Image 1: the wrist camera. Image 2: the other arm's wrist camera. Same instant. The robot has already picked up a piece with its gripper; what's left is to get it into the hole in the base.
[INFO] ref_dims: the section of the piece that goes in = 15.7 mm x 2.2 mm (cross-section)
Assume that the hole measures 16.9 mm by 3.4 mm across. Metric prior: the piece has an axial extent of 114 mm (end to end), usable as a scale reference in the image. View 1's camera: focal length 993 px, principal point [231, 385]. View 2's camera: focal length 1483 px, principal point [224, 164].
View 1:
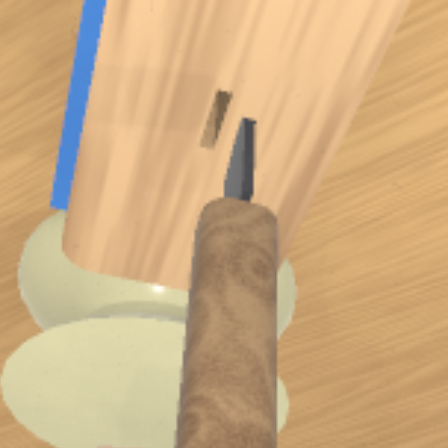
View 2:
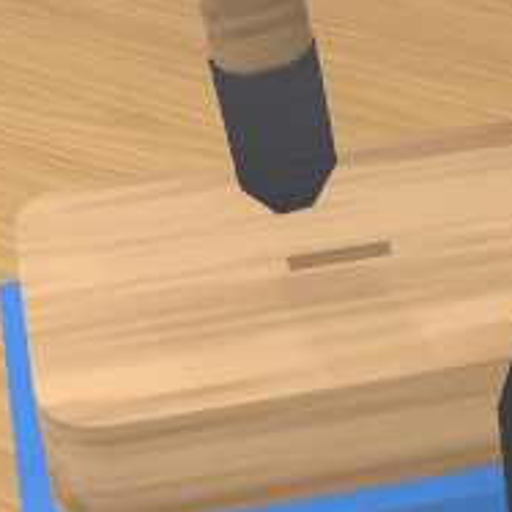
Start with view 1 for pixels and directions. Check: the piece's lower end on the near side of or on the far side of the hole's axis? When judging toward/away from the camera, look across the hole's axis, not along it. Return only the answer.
Near side
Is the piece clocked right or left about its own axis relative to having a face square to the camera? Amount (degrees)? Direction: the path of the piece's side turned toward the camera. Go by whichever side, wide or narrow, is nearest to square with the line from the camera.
Right, 14°
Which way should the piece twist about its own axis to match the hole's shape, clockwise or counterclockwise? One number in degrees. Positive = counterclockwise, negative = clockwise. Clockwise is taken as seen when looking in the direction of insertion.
0
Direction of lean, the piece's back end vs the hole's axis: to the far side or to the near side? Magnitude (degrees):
Near side, 9°
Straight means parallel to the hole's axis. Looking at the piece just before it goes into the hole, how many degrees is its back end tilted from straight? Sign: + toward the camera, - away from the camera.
+9°
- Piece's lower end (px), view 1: [240, 128]
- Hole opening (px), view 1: [215, 120]
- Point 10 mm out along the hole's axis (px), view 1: [212, 153]
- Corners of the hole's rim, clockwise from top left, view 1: [217, 89], [232, 93], [213, 149], [198, 146]
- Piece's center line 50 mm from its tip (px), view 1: [232, 289]
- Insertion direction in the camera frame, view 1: [0.05, -0.84, 0.54]
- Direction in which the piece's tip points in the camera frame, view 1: [0.04, -0.74, 0.67]
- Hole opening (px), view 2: [339, 256]
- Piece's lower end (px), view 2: [295, 208]
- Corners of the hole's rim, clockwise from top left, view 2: [285, 257], [388, 241], [394, 254], [290, 271]
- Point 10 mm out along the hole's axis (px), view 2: [340, 207]
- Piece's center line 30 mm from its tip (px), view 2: [263, 58]
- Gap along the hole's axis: 7 mm
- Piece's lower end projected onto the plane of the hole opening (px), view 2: [296, 244]
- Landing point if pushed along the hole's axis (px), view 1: [242, 104]
